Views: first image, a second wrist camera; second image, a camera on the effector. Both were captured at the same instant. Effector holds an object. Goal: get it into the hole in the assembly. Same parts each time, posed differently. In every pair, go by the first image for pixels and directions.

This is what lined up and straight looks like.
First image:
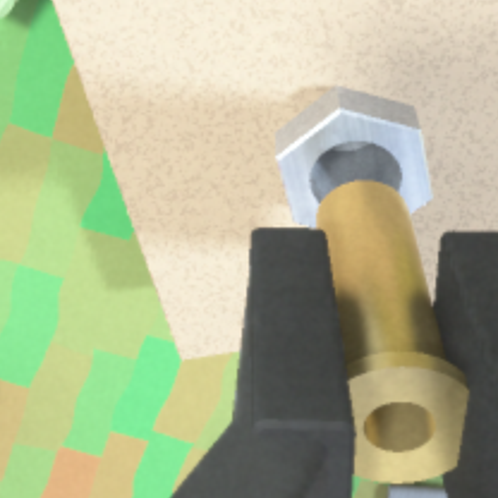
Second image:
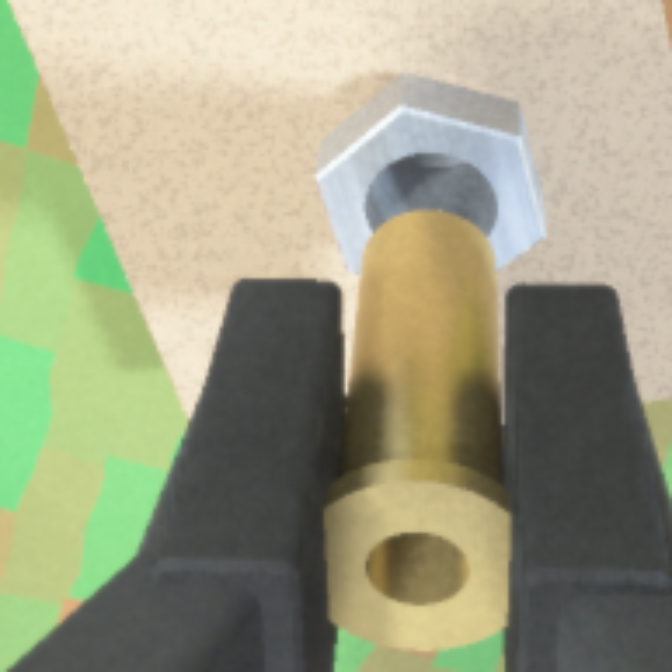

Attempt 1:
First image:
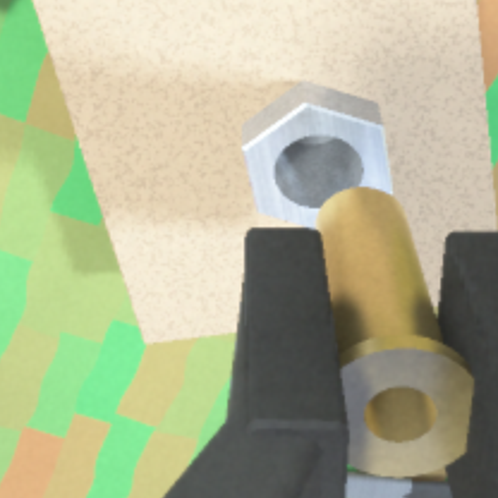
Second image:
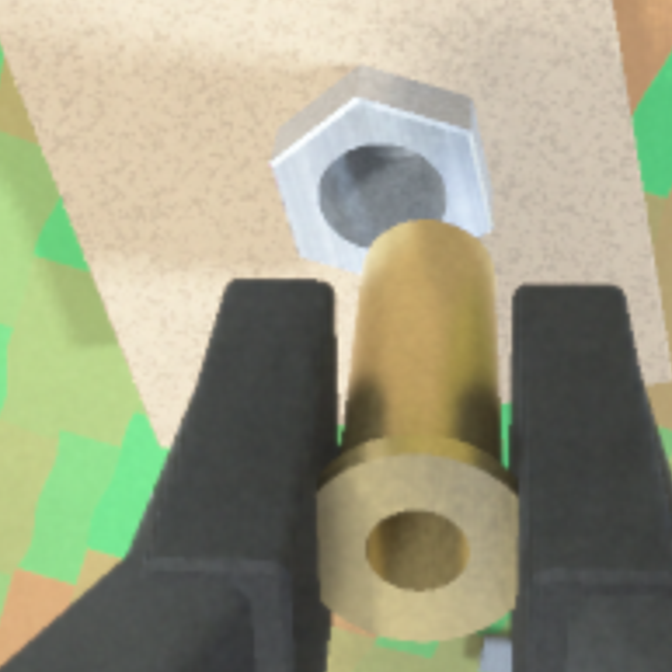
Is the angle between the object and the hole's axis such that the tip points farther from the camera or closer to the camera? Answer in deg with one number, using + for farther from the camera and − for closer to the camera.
+5.2
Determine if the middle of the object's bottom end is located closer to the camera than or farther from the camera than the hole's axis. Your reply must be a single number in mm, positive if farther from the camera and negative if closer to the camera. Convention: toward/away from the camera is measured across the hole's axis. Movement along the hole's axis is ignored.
+1
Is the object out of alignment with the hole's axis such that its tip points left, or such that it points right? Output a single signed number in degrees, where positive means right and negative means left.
-1.0
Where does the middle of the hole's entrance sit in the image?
(318, 172)
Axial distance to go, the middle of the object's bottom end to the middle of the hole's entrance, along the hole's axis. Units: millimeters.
12 mm
